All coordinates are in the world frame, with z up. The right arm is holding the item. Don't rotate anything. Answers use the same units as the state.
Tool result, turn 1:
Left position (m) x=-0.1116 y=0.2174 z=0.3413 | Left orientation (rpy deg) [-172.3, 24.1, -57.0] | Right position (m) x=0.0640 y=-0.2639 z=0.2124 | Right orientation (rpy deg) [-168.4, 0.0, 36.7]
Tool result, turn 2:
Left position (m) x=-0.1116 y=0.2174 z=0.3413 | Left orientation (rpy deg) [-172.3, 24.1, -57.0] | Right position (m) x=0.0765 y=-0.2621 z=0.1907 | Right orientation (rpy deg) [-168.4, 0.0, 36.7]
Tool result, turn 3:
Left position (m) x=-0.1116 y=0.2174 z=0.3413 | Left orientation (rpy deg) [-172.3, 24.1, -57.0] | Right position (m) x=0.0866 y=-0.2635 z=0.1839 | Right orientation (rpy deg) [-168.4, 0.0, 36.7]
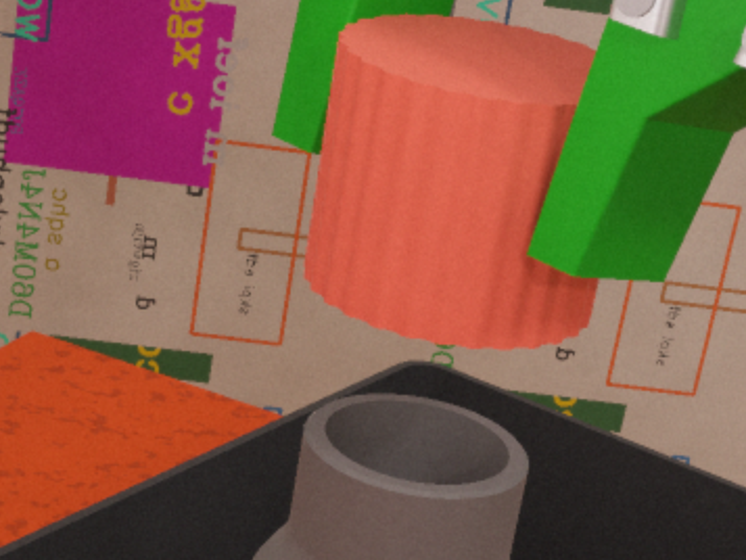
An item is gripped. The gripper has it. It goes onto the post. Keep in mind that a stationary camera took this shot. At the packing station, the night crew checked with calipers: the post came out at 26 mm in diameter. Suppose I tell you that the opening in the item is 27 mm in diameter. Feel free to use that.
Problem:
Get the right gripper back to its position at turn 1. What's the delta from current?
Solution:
x=-0.0226 y=-0.0004 z=0.0285

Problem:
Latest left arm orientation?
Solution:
[-172.3, 24.1, -57.0]

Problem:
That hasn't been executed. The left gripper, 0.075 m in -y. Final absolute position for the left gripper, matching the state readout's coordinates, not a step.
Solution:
x=-0.1116 y=0.1424 z=0.3413

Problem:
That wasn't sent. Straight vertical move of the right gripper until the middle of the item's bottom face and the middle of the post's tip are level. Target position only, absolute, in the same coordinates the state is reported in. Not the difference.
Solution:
x=0.0866 y=-0.2635 z=0.1653
